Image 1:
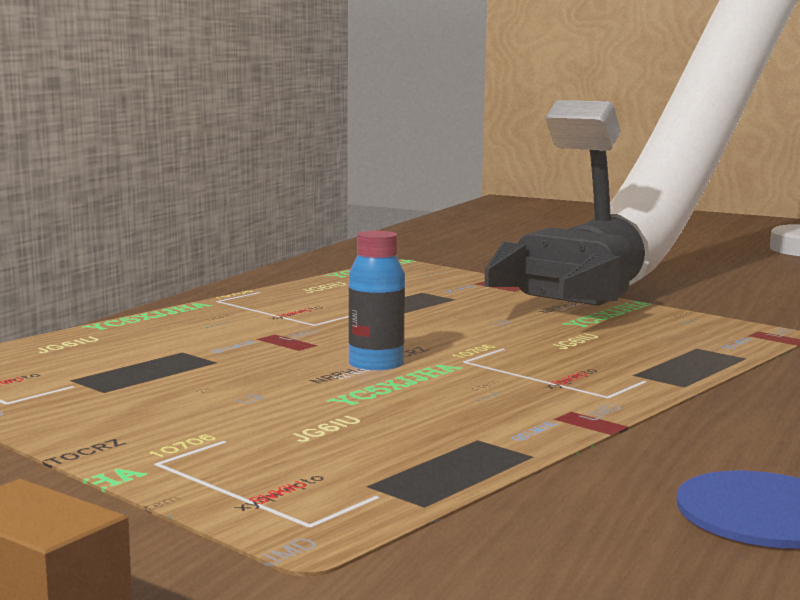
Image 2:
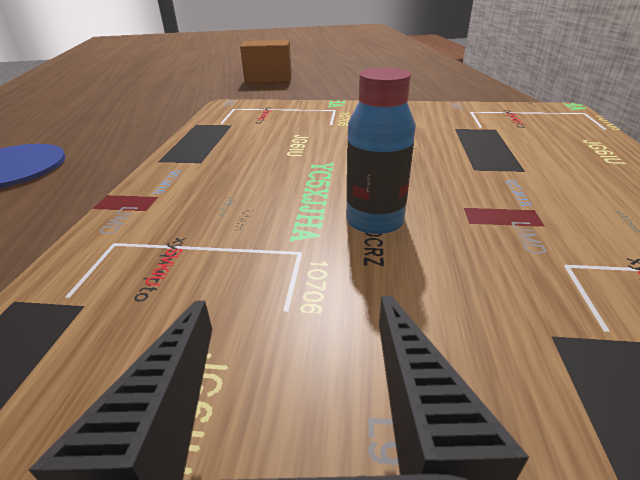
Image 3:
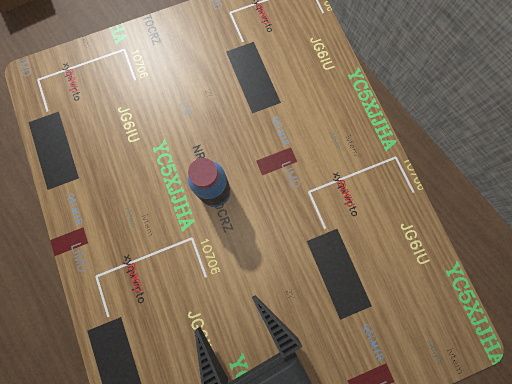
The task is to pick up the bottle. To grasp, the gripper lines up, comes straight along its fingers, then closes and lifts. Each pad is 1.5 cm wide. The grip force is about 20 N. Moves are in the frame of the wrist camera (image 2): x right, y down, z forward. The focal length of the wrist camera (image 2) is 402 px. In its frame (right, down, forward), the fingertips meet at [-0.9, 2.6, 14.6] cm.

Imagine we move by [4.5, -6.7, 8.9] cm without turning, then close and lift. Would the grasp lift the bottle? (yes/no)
no

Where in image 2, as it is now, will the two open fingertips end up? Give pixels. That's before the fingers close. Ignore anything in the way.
[328, 171] and [434, 169]

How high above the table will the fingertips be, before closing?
4.4 cm
